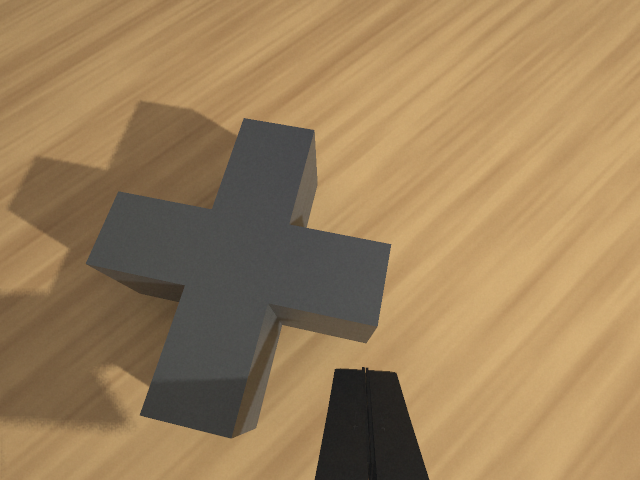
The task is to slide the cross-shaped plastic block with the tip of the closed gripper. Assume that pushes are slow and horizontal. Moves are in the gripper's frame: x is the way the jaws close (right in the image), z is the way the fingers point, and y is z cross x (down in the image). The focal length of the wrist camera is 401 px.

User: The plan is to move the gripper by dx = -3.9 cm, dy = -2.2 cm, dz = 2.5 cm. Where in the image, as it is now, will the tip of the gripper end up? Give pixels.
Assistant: [229, 250]

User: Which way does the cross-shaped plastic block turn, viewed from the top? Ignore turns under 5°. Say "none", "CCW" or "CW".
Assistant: none

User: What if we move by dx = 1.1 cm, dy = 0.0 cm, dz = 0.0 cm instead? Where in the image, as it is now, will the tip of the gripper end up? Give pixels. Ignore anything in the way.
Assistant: [409, 383]

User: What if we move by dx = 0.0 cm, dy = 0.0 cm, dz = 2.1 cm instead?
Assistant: [361, 325]

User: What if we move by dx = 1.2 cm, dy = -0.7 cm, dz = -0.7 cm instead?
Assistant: [418, 384]

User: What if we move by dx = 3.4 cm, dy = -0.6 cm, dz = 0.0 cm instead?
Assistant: [507, 370]

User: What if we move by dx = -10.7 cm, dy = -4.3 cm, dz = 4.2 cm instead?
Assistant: [20, 151]
